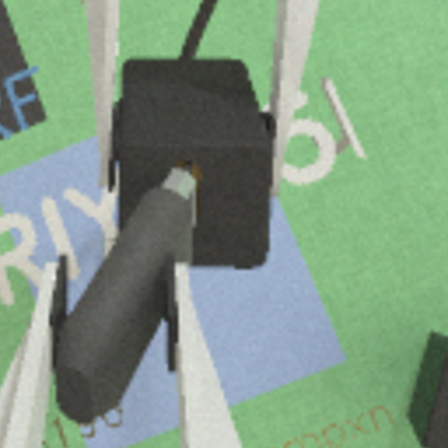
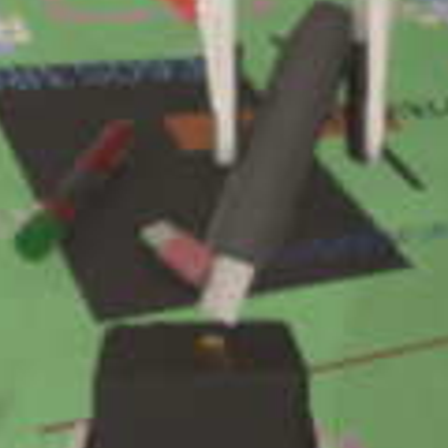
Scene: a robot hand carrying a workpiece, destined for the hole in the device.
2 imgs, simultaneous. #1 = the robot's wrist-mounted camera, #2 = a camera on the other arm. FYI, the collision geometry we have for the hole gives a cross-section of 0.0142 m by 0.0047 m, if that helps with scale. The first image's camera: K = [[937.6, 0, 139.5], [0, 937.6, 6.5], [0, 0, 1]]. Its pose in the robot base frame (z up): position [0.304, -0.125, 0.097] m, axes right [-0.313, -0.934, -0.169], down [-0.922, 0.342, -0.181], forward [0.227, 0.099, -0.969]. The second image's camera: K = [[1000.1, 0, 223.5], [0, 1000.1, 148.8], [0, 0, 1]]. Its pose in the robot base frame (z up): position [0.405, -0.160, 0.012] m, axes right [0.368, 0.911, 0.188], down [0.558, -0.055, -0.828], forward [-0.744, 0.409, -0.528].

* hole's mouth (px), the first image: (188, 192)
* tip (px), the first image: (185, 199)
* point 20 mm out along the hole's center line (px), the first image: (193, 244)
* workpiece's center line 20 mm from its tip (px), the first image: (146, 266)
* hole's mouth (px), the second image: (208, 351)
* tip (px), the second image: (214, 315)
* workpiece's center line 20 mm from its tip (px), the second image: (261, 190)
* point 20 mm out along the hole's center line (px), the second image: (207, 221)
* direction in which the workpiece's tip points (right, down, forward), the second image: [-0.36, 0.93, -0.11]
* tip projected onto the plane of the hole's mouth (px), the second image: (214, 355)
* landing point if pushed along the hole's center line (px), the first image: (184, 184)
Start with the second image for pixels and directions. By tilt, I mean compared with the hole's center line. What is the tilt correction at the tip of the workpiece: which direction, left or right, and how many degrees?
Right, 22°
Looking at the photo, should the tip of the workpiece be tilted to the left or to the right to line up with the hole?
To the right.
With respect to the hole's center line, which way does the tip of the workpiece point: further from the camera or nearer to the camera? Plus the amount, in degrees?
nearer, 13°
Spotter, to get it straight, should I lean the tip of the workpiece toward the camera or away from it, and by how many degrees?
Away from the camera, 13°
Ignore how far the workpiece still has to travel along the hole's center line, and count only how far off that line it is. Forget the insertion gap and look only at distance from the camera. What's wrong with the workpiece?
Too close to the camera.
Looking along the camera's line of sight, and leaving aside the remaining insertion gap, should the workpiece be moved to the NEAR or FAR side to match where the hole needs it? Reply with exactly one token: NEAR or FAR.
FAR
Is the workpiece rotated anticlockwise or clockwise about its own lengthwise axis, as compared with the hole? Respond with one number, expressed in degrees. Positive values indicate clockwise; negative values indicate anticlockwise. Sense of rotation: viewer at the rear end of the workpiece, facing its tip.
0
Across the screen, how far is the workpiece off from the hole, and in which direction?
0.9 mm to the right
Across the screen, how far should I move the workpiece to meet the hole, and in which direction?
0.9 mm to the left
